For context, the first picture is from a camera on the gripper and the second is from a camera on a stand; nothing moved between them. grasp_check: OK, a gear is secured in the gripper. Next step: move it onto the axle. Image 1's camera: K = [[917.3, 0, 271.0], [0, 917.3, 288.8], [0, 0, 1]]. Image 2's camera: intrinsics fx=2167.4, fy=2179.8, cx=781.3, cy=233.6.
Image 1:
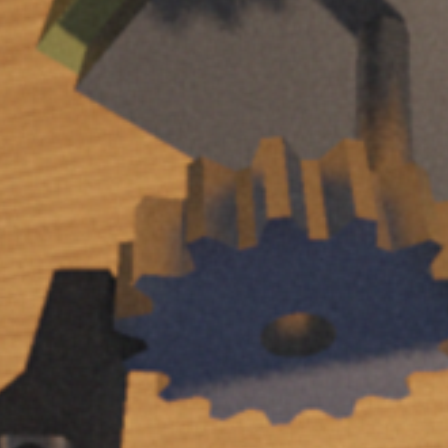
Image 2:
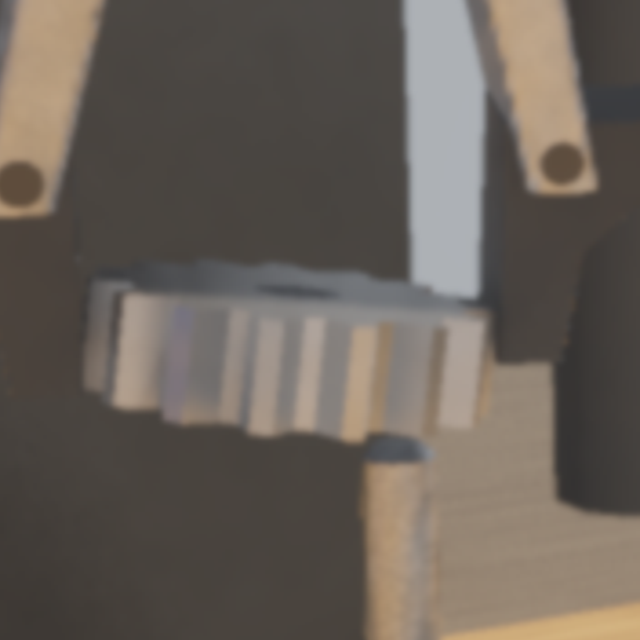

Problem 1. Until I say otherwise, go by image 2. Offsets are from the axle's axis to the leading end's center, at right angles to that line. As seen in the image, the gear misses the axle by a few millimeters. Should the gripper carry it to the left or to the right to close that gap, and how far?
To the right, 11 mm
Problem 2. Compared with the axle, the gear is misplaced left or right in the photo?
Left
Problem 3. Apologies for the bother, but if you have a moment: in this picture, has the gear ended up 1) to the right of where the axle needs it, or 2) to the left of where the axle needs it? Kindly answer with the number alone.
2
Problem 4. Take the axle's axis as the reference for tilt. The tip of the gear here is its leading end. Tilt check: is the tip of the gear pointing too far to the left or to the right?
left
